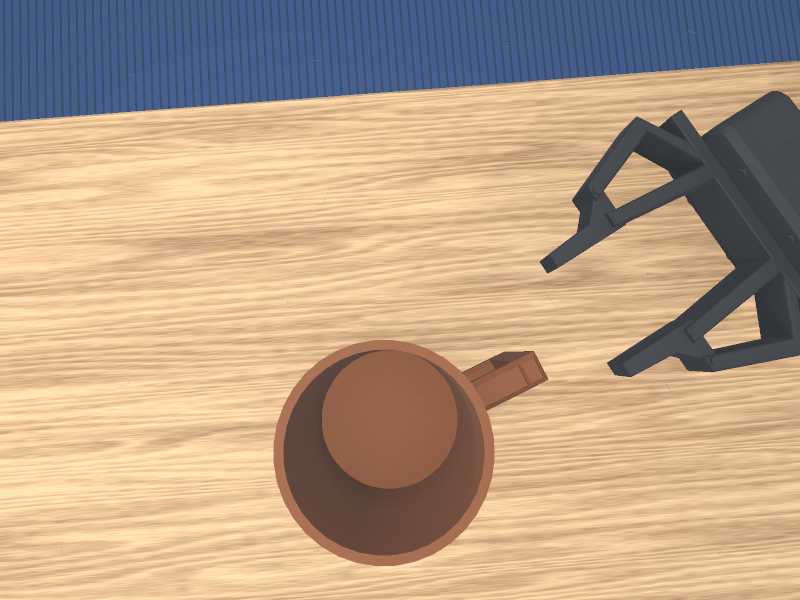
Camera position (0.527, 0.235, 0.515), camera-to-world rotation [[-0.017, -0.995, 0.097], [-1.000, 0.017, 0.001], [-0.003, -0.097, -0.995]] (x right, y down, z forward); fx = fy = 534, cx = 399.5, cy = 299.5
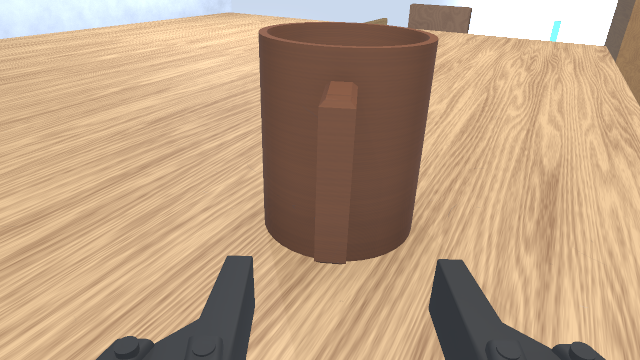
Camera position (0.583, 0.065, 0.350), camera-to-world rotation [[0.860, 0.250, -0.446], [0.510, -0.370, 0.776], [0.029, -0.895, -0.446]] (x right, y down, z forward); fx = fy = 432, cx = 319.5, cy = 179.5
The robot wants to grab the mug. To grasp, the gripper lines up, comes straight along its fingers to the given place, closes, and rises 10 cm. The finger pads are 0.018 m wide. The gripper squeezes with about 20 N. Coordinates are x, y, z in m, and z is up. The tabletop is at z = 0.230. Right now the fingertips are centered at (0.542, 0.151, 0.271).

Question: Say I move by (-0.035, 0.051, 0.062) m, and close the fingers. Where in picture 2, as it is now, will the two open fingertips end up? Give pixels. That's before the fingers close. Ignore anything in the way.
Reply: (261, 21) and (406, 25)

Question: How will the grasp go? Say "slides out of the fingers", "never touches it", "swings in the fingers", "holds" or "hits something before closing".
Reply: never touches it
